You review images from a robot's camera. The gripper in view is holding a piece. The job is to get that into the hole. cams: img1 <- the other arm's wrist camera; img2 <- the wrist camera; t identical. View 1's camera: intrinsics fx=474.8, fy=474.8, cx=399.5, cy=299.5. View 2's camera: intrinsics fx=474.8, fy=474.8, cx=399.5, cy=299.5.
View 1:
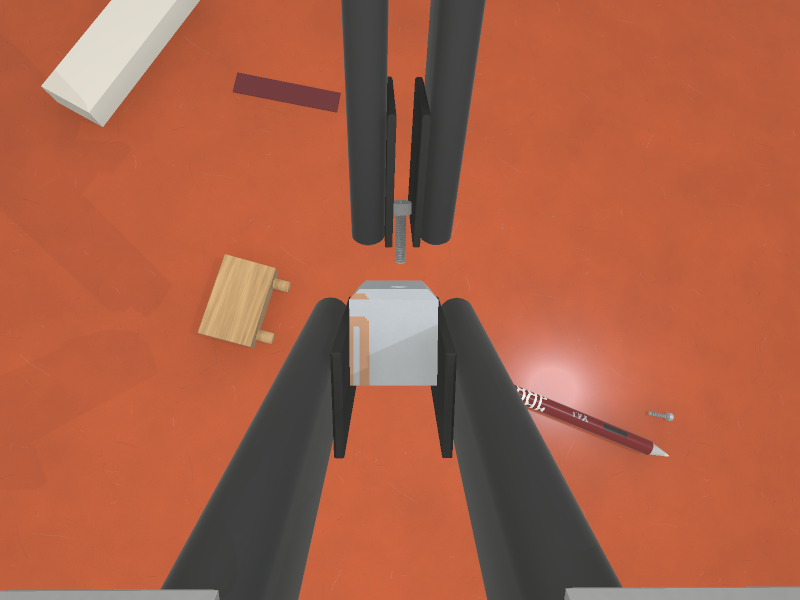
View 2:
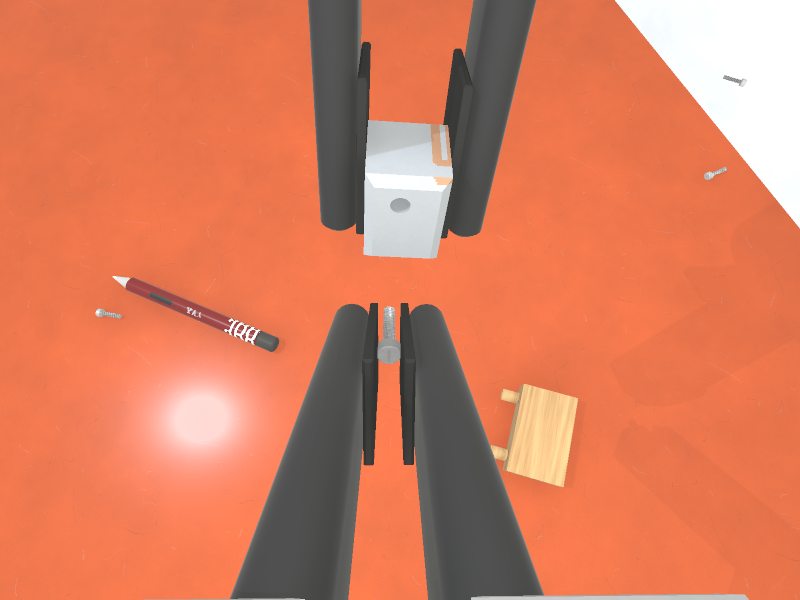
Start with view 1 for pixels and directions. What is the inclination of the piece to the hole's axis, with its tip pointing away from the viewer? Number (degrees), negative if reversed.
17.2
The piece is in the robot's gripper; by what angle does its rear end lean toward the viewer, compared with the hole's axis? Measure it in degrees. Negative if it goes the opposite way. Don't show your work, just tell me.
17.2
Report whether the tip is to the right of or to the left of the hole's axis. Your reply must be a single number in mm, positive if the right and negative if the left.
0.0
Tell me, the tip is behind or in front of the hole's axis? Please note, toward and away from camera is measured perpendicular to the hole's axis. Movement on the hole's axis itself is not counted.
Behind
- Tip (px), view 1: (400, 261)
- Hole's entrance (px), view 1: (400, 286)
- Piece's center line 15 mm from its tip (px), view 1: (401, 208)
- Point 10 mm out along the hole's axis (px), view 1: (400, 238)
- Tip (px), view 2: (389, 310)
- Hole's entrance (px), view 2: (400, 205)
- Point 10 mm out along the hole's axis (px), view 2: (400, 242)
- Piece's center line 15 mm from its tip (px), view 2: (389, 351)
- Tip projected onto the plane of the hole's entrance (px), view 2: (389, 298)
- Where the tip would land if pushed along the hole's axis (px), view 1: (400, 275)
